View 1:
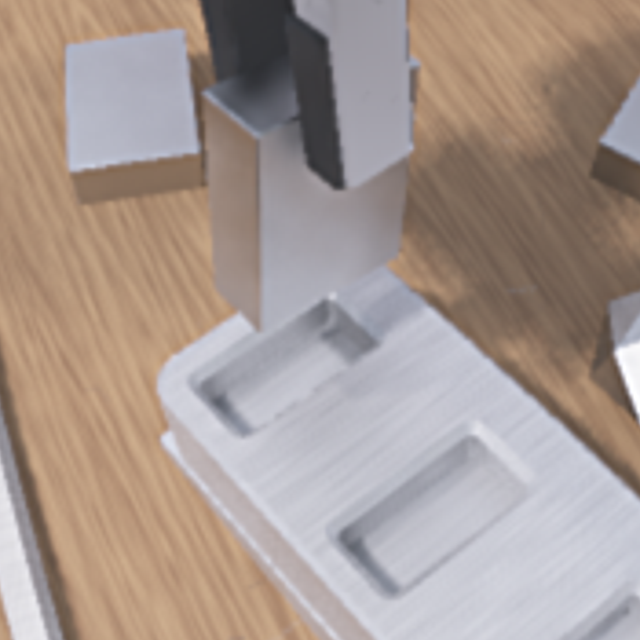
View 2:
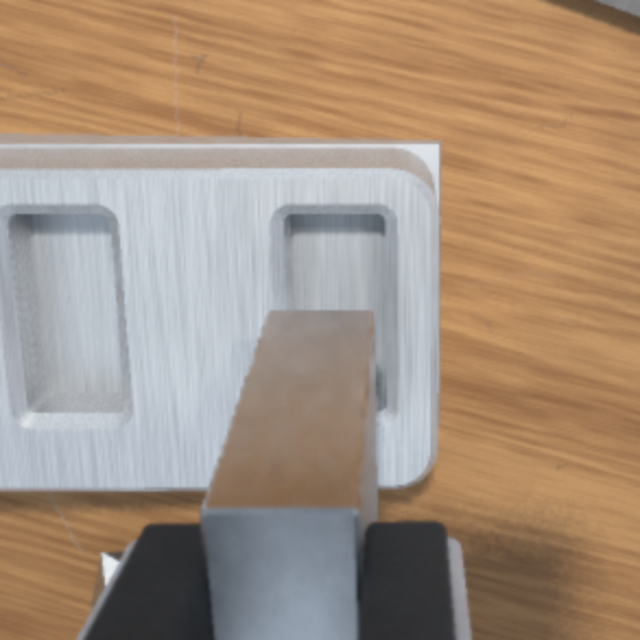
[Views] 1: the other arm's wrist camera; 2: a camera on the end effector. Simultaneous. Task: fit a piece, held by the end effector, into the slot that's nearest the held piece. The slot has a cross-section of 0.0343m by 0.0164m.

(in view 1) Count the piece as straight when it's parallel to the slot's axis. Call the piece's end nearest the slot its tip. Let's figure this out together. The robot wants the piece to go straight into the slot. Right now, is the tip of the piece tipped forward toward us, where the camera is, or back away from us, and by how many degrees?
Forward toward us, 3 degrees.
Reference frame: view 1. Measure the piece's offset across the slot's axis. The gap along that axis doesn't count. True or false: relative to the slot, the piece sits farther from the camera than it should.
True
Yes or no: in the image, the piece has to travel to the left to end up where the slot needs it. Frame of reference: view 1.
Yes
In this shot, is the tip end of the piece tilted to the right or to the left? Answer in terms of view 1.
It's tilted to the left.
